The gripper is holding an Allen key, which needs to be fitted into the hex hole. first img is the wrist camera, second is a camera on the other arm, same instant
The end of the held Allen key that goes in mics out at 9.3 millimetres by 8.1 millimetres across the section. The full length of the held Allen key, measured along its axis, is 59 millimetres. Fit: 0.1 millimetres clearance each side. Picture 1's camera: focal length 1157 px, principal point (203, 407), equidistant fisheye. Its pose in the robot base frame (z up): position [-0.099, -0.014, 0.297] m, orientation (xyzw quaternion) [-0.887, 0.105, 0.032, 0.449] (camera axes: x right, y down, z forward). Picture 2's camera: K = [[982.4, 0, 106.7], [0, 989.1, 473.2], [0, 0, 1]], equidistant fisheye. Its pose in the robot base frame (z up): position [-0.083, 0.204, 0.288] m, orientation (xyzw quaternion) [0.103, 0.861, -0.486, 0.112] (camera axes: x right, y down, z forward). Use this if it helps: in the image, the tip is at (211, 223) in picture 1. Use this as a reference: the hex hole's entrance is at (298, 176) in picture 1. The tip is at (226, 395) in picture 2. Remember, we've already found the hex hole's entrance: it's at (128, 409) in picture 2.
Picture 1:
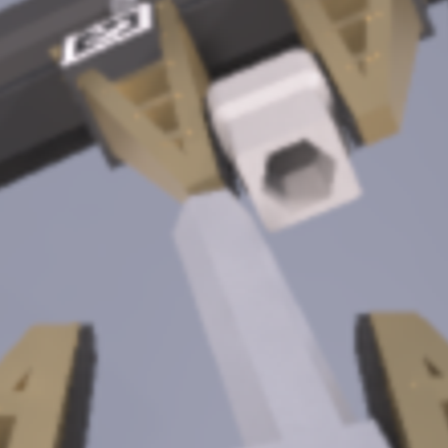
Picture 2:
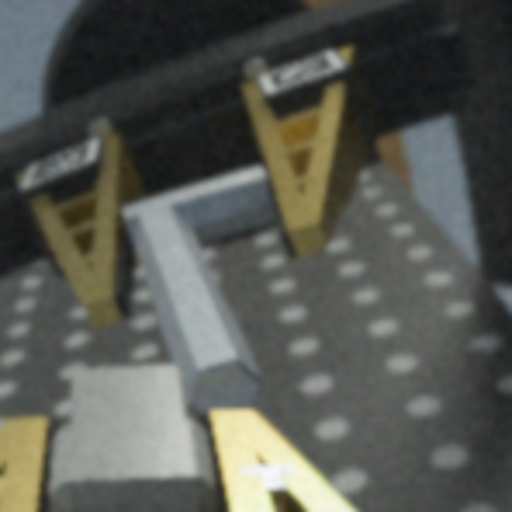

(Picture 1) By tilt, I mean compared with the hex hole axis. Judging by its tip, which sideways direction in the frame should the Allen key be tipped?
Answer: Right

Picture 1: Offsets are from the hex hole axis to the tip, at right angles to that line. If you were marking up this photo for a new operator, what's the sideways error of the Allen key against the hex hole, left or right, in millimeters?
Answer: Left, 11.2 mm

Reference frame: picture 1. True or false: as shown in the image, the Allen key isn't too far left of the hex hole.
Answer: False

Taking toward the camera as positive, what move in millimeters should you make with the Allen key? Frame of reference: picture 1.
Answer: 1.7 mm

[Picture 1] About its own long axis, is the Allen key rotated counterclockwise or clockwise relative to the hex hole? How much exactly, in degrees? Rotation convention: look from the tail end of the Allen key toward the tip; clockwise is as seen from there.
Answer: clockwise, 14 deg

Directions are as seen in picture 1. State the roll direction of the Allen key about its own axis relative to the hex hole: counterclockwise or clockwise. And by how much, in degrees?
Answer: clockwise, 14 deg
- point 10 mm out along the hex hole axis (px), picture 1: (312, 210)
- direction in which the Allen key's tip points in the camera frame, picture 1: [-0.15, -0.51, 0.85]
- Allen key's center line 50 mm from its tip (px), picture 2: (162, 236)
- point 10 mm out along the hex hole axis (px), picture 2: (126, 367)
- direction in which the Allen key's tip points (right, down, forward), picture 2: [0.10, 0.57, -0.82]
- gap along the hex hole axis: 2.7 mm
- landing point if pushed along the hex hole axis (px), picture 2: (228, 406)
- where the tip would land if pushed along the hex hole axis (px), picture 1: (210, 214)
